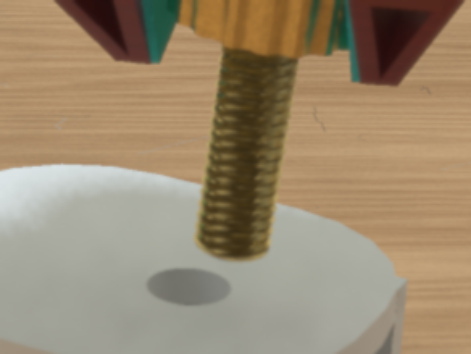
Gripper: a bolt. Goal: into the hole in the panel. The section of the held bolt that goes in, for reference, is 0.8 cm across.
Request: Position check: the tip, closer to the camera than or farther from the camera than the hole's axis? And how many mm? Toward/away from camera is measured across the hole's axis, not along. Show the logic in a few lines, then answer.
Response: Tip at [231, 245], hole at [188, 286]
Gap along the axis ≈ 5.9 mm
Pushed straight in, it lands at [228, 298]
Its miss has a component of 9.4 px closer to the camera
Scale that way ≈ 4.25 px/mm
Offset = 9.4 / 4.25 = 2.2 mm
Answer: Closer, 2.2 mm
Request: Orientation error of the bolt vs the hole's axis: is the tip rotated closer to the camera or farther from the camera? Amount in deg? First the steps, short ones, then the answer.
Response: If it were straight, the bolt would be seen about 65° from end-on
It's seen about 64° from end-on
Its back end leans 65 - 64 = 1° closer to the camera, so its tip points farther from the camera
Answer: Farther, 1 deg
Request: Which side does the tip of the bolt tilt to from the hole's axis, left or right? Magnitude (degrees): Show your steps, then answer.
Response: Tip at [231, 245]
20 mm back along its center line: [259, 61]
If it were straight, that would be at [242, 58]
The difference has a component of 16.6 px right
At about 10.28 px/mm, that's 16.6 / 10.28 = 1.6 mm
Its back end leans asin(1.6 / 20) = 5° that way, so its tip points left
Answer: Left, 5 deg
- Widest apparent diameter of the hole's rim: 85 px
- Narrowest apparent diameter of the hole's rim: 37 px
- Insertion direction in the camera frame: [-0.07, 0.86, 0.51]
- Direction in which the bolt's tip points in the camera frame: [-0.15, 0.84, 0.52]
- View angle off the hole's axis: 64 deg
